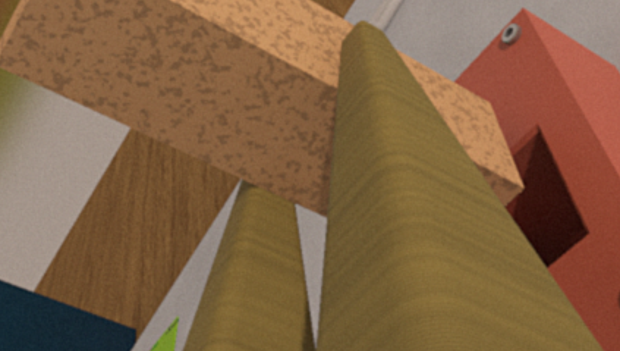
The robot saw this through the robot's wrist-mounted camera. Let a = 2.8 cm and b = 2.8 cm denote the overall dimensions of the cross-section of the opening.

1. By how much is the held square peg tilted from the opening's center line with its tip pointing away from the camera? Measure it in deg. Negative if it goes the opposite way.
0

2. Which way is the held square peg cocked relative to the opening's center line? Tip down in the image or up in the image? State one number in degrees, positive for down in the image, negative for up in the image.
0

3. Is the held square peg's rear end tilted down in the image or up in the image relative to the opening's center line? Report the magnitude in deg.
0 deg

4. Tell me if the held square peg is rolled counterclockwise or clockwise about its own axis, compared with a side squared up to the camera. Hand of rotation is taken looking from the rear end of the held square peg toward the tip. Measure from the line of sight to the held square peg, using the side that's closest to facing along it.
clockwise

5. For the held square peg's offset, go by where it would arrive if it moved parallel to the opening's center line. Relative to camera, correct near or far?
Near

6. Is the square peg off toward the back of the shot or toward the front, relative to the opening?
Toward the back

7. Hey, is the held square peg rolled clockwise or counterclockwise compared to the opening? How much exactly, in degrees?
0 deg

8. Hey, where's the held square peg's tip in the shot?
(468, 184)

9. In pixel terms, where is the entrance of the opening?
(508, 220)

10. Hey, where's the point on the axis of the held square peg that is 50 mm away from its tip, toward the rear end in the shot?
(263, 78)

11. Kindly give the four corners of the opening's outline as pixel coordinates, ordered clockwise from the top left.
(449, 211), (535, 128), (584, 232), (478, 320)

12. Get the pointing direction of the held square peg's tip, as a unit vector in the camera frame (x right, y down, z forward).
[0.83, 0.46, 0.31]

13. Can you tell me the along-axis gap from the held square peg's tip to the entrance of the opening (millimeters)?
6 mm

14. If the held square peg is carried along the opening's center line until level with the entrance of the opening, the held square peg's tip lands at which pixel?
(490, 196)

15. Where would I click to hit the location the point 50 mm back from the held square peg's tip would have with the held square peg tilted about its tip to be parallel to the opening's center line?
(262, 78)
